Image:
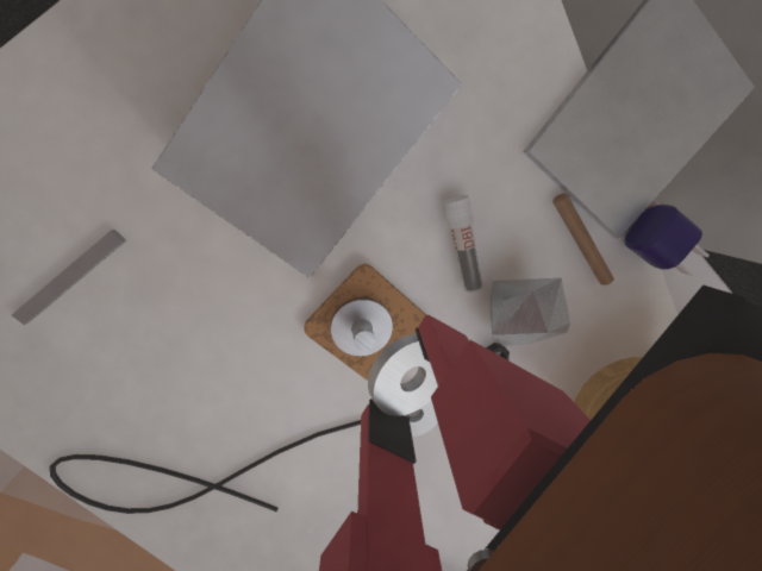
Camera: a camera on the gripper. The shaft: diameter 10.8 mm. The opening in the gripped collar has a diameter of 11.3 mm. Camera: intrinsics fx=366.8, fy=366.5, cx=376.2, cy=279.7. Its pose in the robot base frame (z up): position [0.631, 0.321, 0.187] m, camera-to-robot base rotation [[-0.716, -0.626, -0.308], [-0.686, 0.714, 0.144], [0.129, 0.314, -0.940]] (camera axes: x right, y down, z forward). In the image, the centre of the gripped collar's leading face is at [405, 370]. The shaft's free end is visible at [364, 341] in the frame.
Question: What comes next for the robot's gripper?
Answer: Swing the gripped collar's tail end 17° to the left and 10° nearer to the camera, pivoting on its leading end. Move the gripped collar 13.6 mm to the left and 5.5 mm further from the camera. Then guide it straight on.
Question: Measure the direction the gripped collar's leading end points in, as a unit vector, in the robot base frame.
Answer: [0.30, 0.16, -0.94]
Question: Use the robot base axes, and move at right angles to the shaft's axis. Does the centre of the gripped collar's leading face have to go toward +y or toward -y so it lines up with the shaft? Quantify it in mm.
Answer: 14.5 mm +y
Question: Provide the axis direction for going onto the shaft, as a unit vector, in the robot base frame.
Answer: [0.00, 0.00, -1.00]
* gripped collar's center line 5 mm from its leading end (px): [412, 378]
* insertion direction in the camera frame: [-0.13, -0.31, 0.94]
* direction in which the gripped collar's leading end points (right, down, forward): [-0.45, -0.37, 0.81]
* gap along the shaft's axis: 42.6 mm
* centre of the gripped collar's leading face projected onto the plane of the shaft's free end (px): [388, 323]
